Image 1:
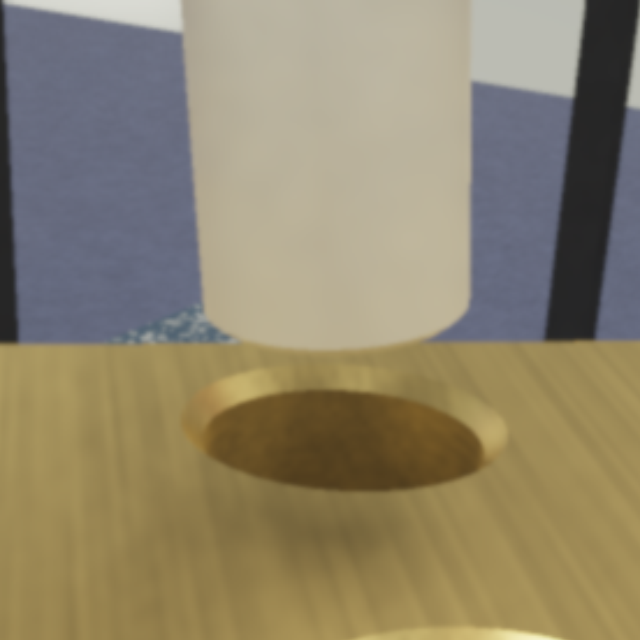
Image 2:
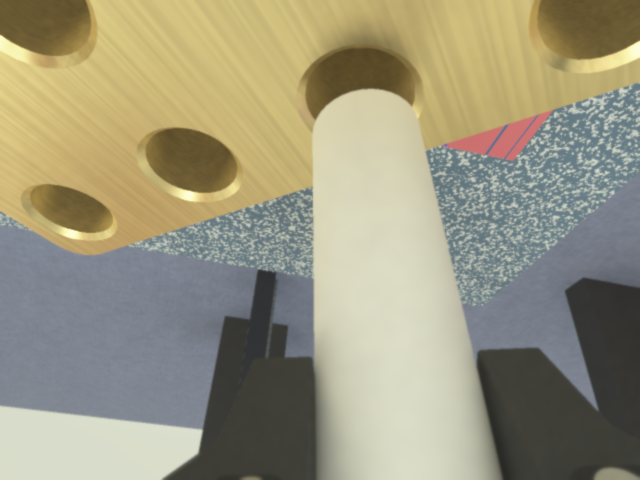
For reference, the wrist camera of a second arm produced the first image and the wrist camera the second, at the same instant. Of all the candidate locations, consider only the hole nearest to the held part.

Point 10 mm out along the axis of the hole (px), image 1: (350, 320)
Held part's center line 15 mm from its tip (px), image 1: (331, 146)
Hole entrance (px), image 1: (344, 422)

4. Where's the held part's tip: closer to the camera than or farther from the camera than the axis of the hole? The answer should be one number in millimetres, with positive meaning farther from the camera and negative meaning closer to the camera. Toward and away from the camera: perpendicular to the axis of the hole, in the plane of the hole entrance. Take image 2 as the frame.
0.0
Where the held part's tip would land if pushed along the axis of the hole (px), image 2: (365, 102)
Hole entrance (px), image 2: (359, 102)
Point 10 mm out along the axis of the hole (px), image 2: (359, 130)
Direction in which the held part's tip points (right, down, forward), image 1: [0.03, 0.87, 0.48]
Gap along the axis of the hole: 10.7 mm
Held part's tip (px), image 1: (336, 311)
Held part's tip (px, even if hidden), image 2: (365, 132)

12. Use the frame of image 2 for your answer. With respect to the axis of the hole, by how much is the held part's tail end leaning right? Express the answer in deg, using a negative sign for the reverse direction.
4
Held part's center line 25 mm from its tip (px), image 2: (374, 214)
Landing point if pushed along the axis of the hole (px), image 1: (330, 420)

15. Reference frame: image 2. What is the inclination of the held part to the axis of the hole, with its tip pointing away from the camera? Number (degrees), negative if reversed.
3

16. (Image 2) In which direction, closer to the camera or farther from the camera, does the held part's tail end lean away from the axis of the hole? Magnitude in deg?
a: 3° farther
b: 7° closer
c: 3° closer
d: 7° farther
c

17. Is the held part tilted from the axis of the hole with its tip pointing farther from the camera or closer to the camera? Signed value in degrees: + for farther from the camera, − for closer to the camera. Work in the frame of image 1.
2
